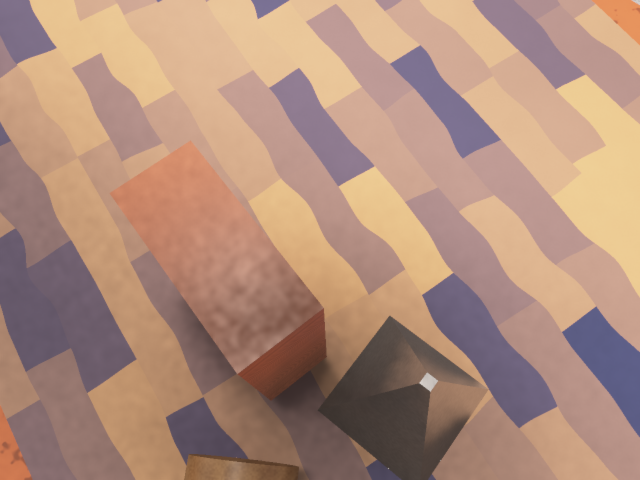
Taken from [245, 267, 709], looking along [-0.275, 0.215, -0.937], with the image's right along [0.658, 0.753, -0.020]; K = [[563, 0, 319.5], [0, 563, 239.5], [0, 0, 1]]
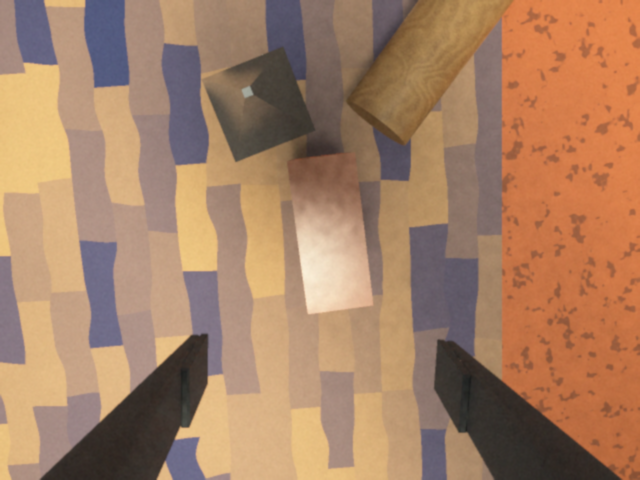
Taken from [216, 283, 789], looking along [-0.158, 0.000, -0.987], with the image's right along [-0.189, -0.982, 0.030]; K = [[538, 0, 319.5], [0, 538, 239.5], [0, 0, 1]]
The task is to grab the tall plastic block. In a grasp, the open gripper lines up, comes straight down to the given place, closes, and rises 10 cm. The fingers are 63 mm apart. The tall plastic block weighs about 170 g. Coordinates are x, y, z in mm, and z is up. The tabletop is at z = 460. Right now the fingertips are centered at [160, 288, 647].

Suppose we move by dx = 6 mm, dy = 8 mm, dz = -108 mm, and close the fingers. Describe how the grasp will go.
A finger hits the tall plastic block on the way in.
